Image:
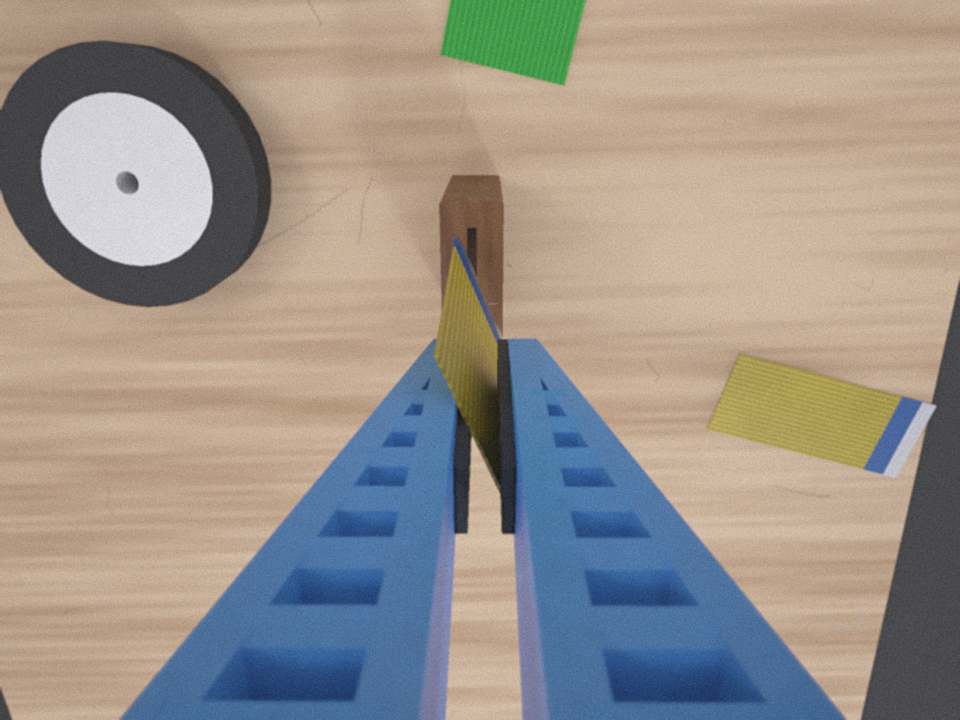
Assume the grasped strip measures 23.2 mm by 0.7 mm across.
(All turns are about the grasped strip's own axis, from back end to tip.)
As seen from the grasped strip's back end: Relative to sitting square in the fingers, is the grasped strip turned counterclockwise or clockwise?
counterclockwise
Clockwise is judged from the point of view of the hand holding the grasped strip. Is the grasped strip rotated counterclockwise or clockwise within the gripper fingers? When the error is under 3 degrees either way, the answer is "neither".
counterclockwise
